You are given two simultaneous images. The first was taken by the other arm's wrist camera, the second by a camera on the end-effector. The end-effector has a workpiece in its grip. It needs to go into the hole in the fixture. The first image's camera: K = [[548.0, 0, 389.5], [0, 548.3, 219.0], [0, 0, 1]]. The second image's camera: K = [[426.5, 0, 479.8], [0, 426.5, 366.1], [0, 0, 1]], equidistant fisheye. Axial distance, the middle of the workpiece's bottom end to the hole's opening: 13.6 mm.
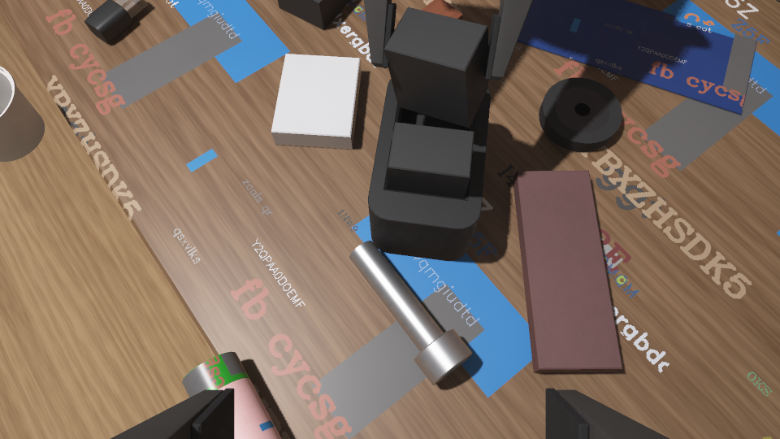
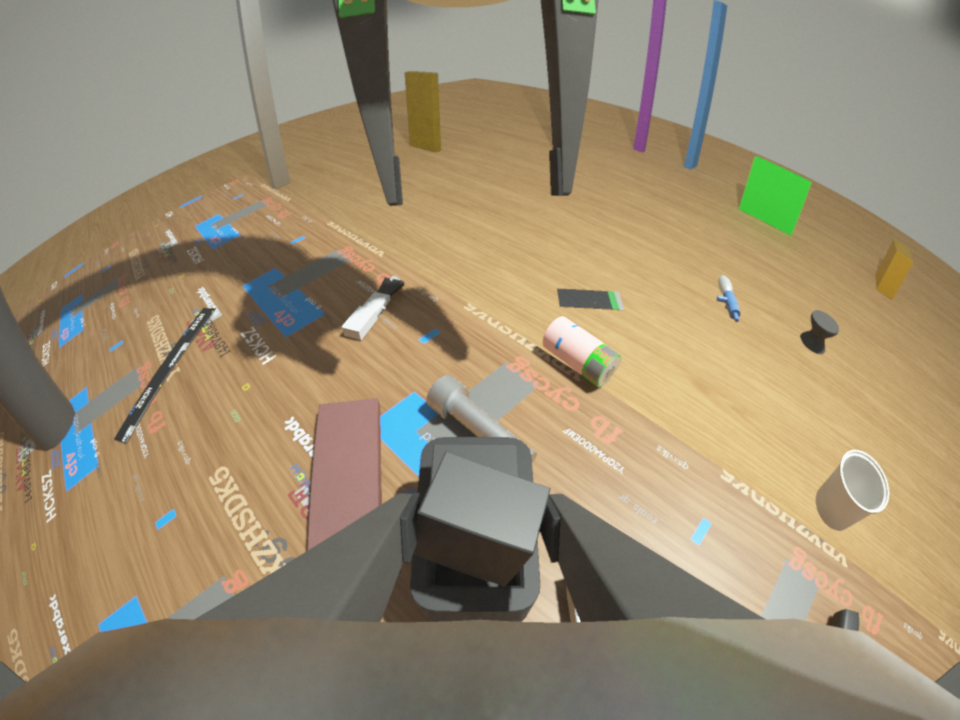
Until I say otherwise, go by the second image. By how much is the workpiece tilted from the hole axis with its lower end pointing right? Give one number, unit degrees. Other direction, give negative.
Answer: -9
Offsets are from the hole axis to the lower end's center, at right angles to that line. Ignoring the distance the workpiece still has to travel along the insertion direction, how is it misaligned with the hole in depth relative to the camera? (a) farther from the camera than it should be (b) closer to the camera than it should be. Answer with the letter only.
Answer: a
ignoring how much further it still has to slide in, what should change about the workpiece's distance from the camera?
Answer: make it closer
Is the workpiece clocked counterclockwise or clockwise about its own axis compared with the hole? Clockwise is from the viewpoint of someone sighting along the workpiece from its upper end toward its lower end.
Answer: Clockwise
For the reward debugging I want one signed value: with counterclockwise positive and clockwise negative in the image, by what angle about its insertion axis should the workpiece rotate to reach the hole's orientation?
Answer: 18°
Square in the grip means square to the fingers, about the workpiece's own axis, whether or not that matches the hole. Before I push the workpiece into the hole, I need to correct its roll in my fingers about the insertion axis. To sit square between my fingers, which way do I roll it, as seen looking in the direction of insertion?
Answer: Counterclockwise
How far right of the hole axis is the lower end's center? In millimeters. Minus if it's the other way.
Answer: -2.2
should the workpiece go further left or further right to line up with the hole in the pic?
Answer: further right
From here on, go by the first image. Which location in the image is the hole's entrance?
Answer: (436, 112)
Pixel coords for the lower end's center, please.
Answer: (443, 97)
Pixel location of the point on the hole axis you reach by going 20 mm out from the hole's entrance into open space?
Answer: (439, 87)
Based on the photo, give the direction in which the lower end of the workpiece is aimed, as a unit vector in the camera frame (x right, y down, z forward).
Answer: [0.16, 0.40, 0.90]
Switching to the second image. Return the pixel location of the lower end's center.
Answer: (468, 544)
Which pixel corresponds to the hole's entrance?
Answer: (475, 557)
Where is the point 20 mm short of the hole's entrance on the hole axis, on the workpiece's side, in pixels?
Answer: (474, 541)
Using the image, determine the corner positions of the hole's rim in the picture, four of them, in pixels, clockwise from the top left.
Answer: (431, 529), (518, 530), (520, 584), (428, 584)
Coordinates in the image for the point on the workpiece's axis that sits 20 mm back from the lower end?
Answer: (477, 525)
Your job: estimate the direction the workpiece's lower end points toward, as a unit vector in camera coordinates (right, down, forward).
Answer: [-0.16, 0.68, 0.71]
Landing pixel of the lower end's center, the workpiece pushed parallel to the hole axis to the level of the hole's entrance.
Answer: (469, 555)
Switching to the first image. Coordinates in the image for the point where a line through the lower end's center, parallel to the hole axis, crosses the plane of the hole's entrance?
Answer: (440, 114)
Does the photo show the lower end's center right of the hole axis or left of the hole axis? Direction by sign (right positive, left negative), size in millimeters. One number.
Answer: 2.3
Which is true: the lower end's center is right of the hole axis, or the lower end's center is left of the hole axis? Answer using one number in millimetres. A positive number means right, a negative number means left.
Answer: 2.3
